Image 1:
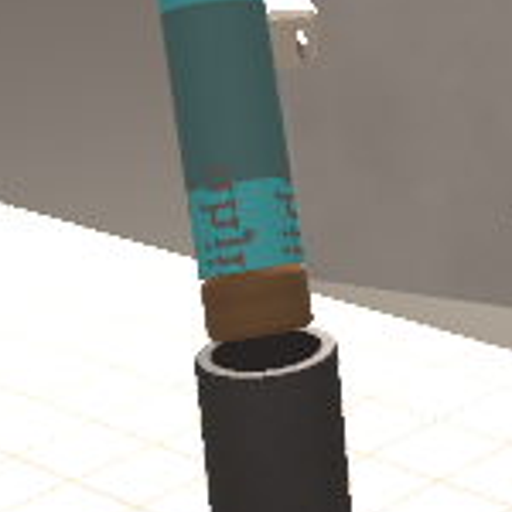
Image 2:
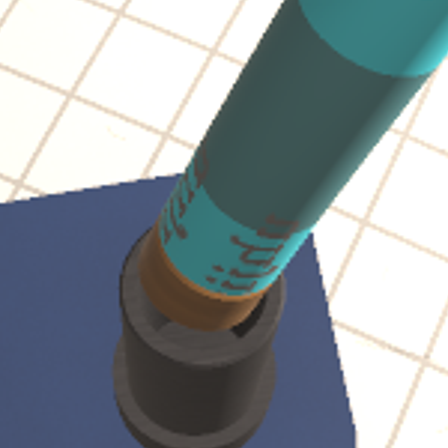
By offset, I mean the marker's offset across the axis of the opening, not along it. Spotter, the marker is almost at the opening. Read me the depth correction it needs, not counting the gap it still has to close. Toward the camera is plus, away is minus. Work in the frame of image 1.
-1 mm
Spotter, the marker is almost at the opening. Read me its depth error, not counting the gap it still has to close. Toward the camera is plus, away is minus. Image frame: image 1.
+1 mm
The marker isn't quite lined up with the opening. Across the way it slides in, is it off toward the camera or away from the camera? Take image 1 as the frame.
toward
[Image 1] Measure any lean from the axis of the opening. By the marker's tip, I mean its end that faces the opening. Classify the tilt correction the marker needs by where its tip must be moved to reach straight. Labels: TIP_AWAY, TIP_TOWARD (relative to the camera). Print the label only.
TIP_AWAY
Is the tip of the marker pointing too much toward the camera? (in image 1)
Yes
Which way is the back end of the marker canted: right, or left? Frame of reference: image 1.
It's canted left.
